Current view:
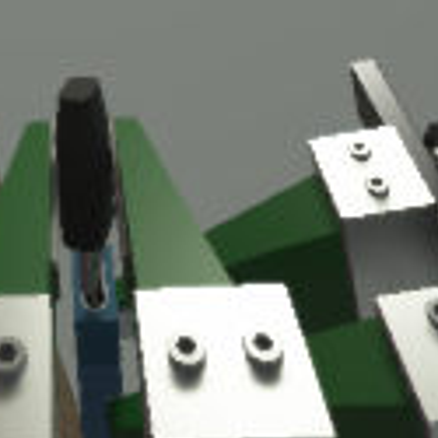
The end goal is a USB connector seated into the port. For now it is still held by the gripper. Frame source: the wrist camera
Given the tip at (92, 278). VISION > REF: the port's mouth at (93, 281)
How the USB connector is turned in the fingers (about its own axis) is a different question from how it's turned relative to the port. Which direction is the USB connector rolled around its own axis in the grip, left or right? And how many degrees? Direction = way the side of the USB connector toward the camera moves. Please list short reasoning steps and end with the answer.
Across its tip, its midline runs from (85, 277) to (100, 279)
Square in the fingers, that would run from (85, 279) to (100, 278)
So it's rolled about 15° left
So: 15 deg left
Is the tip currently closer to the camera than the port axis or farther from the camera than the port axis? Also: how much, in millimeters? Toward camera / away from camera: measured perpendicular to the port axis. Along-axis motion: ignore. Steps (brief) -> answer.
Tip at (92, 278), port at (93, 281)
Gap along the axis ≈ 4.0 mm
Pushed straight in, it lands at (94, 300)
Its miss has a component of 19.4 px closer to the camera
Scale that way ≈ 5.97 px/mm
Offset = 19.4 / 5.97 = 3.2 mm
So: 3.2 mm closer
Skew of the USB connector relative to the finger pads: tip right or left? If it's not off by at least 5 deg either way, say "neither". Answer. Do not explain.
neither
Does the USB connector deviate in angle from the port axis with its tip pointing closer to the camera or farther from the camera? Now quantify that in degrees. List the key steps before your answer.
Tip at (92, 278)
20 mm back along its center line: (83, 142)
If it were straight, that would be at (85, 167)
The difference has a component of 30.0 px farther from the camera
At about 4.98 px/mm, that's 30.0 / 4.98 = 6.0 mm
Its rear end leans asin(6.0 / 20) = 17° that way, so its tip points closer to the camera
So: 17 deg closer
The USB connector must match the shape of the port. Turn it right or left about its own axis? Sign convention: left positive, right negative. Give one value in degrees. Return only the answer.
-15
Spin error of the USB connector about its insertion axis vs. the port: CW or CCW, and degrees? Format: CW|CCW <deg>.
CW 15
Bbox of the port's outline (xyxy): [83, 256, 104, 308]
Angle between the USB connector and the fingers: 102 deg
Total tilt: 18 deg
